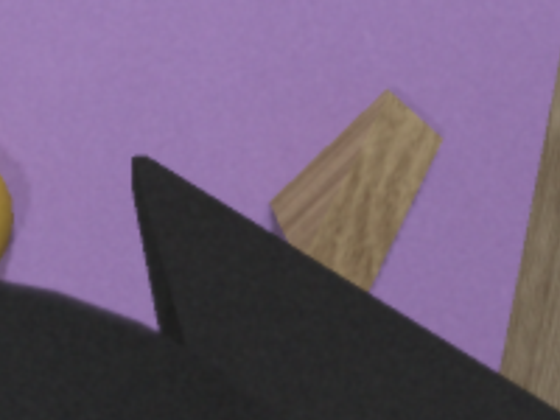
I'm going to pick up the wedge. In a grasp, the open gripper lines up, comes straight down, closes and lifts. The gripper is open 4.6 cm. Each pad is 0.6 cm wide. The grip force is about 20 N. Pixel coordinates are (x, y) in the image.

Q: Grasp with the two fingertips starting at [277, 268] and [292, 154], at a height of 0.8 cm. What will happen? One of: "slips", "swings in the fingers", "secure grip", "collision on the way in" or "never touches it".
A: slips
